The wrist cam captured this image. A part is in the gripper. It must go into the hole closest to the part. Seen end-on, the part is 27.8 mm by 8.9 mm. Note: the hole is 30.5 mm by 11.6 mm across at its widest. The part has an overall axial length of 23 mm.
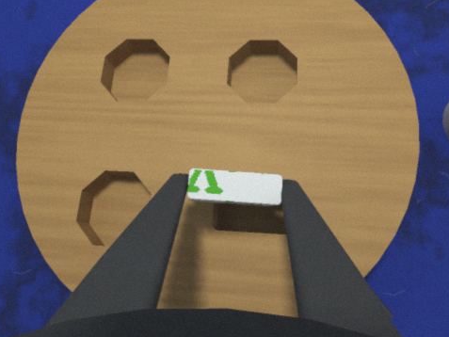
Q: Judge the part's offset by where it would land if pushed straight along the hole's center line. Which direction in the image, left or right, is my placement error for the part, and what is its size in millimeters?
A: Left, 8.1 mm
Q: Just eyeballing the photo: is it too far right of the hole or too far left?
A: It's too far left.
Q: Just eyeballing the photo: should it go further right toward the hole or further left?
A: It should go further right.
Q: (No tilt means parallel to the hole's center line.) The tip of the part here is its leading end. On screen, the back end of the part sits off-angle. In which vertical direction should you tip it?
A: Up
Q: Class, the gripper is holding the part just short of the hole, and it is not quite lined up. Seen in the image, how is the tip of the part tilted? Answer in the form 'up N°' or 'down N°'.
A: up 6°
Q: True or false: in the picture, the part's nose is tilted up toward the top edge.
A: True
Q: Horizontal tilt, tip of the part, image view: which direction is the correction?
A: Right
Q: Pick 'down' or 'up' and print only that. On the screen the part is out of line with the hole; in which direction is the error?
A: up
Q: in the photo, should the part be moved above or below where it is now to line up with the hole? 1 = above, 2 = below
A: 2
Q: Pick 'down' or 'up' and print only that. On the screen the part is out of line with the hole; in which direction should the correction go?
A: down
